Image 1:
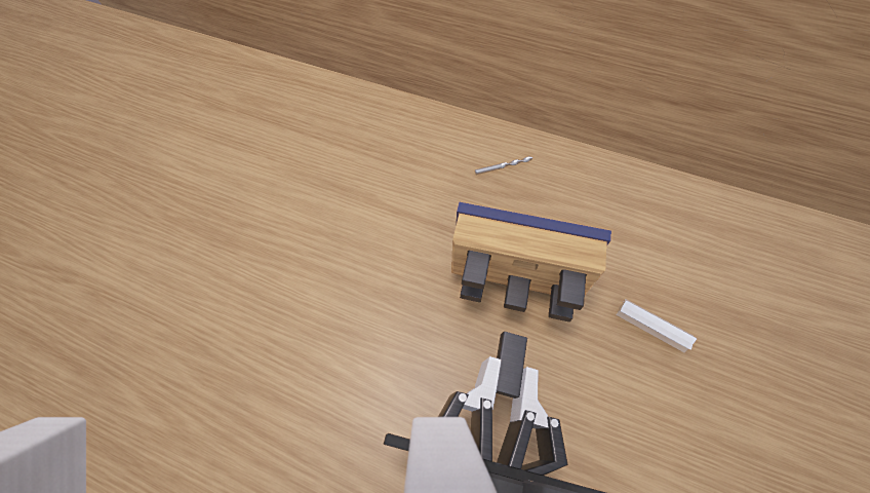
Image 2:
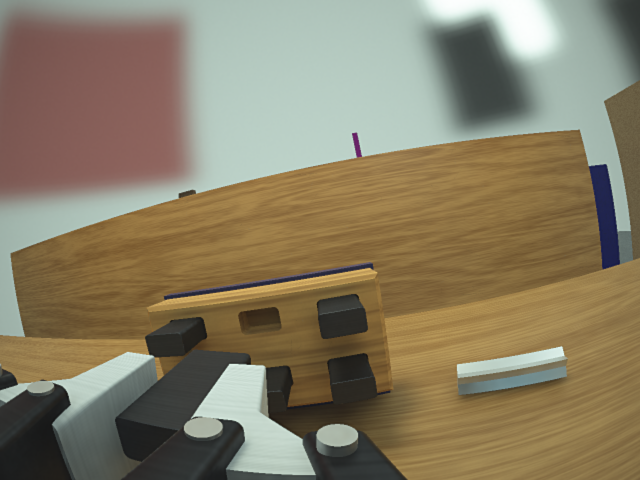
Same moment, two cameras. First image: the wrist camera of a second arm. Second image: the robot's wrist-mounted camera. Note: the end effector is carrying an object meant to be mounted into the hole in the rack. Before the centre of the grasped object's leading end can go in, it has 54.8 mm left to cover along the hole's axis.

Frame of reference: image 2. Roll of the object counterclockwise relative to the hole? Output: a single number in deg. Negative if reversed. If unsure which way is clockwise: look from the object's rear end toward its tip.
-10
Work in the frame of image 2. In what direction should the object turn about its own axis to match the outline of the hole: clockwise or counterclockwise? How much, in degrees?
10° counterclockwise
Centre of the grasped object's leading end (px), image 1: (513, 335)
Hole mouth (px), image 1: (525, 264)
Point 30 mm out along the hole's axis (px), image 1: (519, 302)
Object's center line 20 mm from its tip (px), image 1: (509, 365)
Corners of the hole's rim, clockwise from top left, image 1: (514, 259), (539, 264), (536, 270), (511, 265)
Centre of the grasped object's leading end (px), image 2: (221, 367)
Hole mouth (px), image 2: (259, 321)
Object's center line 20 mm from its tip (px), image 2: (195, 400)
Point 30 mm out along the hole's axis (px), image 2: (243, 342)
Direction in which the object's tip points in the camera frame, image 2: [0.00, 0.00, 1.00]
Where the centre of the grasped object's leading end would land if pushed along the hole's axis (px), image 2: (258, 319)
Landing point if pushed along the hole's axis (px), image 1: (524, 264)
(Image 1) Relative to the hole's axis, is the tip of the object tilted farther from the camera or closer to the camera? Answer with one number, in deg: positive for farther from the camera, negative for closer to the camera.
0
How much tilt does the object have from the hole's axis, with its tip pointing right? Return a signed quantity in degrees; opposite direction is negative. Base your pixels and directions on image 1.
0
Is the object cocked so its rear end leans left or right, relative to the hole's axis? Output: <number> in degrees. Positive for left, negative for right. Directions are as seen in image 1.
0
